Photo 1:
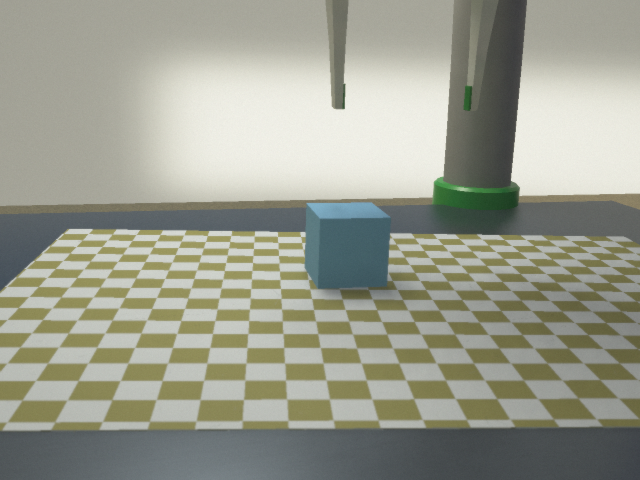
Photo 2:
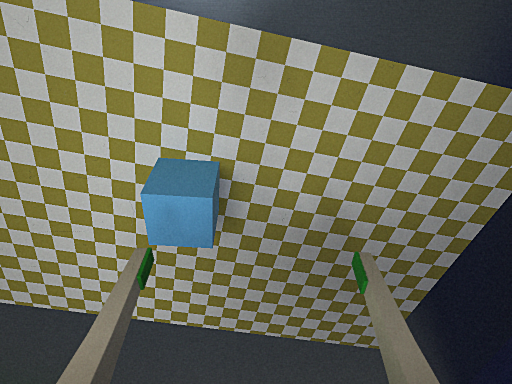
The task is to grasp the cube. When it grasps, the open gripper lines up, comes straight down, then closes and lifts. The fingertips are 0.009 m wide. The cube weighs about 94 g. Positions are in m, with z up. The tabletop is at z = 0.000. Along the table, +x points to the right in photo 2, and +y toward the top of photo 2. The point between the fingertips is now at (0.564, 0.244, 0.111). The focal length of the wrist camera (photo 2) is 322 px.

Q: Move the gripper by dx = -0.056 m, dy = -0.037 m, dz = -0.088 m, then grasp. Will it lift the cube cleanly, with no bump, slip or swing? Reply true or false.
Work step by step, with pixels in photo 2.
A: Open fingertips: (120, 200) and (243, 203)
Their height above the table: 0.023 m
Way in: clear.
The fingers overlap it by 0.024 m from their tips.
Width at the pads: 0.047 m
Once gripped, the pads press on it head-on.
Weight: about 94 g
Center of mass: (185, 202), 0.001 m horizontally from the middle of where it's gripped
The pads can hold that.
Answer: true

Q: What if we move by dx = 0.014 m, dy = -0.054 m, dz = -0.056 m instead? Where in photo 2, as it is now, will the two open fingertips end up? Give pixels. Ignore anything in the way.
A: (208, 248) and (340, 250)

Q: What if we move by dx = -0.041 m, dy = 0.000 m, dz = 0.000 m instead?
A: (66, 252) and (265, 256)

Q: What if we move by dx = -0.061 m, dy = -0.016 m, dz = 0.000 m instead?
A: (37, 275) and (225, 278)

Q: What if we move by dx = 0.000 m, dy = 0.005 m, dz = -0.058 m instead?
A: (177, 176) and (331, 179)

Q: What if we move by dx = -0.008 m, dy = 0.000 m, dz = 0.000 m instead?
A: (135, 253) and (335, 257)

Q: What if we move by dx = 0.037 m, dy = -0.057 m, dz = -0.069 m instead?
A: (241, 238) and (367, 241)

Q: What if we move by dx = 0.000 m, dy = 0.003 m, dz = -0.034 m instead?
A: (168, 203) and (339, 207)
